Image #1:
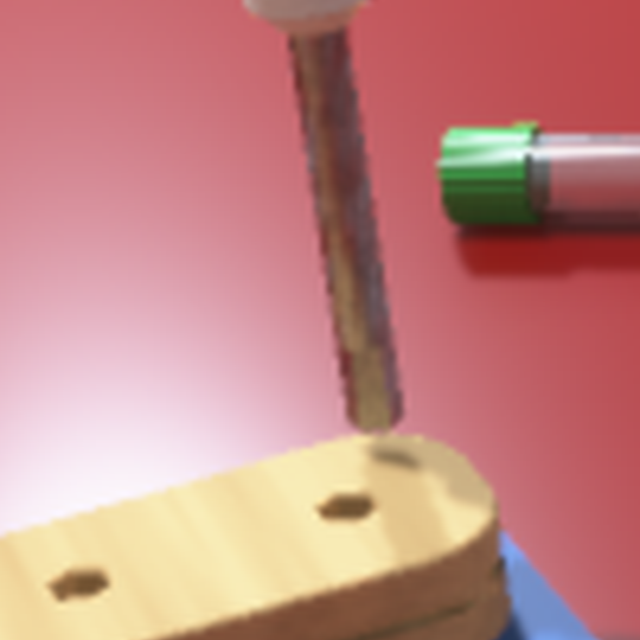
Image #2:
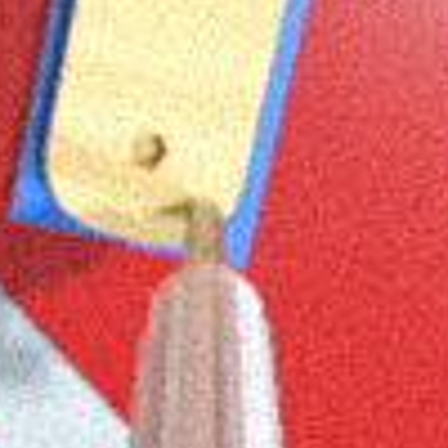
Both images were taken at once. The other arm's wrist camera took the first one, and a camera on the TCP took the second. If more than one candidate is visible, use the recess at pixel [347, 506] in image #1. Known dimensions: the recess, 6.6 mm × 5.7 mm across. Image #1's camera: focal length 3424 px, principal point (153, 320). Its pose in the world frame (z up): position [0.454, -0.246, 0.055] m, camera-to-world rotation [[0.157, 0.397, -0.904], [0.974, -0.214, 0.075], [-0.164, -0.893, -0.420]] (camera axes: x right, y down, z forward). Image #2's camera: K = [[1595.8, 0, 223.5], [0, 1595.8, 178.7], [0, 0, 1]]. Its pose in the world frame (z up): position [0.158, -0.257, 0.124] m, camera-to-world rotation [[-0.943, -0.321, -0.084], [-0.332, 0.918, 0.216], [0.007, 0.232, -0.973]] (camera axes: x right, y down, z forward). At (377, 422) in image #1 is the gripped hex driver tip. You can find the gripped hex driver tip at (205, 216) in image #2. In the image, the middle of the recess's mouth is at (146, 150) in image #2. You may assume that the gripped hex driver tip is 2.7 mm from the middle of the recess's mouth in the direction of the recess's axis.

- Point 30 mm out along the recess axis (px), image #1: (304, 239)
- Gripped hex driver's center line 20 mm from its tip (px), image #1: (350, 249)
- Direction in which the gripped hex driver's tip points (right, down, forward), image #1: [0.16, 0.89, 0.42]
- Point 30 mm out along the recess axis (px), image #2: (137, 199)
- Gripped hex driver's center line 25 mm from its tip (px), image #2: (205, 263)
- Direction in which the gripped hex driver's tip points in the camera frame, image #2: [-0.01, -0.23, 0.97]
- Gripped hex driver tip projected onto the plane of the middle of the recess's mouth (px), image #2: (205, 211)
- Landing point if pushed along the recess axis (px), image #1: (380, 445)
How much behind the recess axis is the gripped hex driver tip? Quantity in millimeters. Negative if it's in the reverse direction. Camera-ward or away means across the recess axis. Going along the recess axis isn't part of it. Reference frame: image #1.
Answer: 12
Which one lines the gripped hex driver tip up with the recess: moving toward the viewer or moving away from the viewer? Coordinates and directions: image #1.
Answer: Toward
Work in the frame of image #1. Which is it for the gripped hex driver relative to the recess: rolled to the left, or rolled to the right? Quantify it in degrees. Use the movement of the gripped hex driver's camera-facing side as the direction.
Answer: Right, 12 degrees
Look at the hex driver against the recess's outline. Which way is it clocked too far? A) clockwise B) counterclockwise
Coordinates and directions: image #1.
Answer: B
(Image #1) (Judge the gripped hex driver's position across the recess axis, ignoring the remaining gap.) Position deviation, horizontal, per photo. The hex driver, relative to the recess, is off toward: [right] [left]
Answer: Right
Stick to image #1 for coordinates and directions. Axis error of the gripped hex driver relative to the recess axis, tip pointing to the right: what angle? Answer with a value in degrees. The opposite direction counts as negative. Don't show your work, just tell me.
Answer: 0
